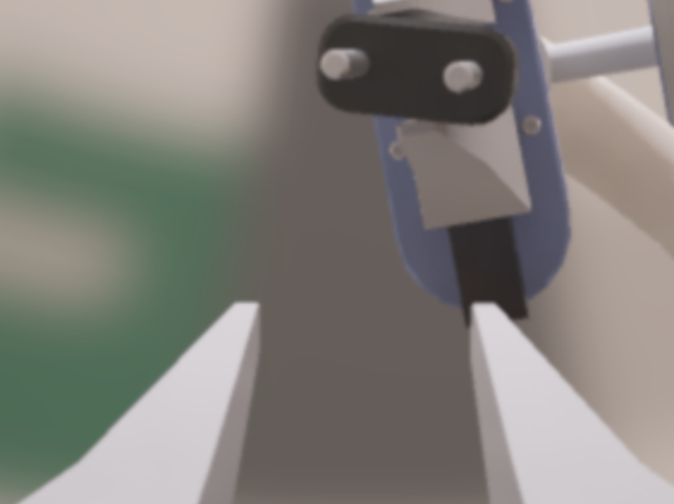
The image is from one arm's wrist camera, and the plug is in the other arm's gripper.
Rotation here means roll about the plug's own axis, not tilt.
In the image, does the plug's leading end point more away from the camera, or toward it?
toward
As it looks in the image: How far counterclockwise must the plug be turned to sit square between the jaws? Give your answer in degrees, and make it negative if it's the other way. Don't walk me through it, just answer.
17
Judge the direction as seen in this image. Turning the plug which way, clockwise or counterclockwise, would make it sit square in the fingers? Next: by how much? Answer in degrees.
17 degrees counterclockwise
